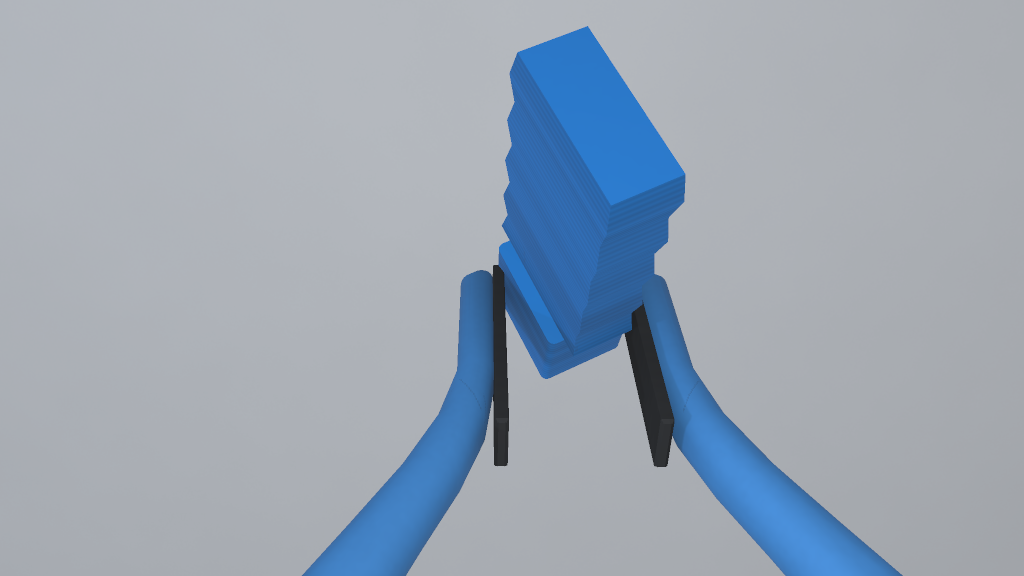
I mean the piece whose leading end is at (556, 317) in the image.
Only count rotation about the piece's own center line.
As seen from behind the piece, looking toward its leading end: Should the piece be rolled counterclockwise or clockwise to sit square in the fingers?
Clockwise

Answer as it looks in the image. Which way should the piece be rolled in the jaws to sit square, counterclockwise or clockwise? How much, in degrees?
Clockwise, 26 degrees

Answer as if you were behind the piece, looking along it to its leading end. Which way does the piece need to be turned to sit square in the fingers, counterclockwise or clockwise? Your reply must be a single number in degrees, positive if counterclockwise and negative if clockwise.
-26

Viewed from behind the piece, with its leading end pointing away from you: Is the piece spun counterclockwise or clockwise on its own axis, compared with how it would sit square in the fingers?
Counterclockwise
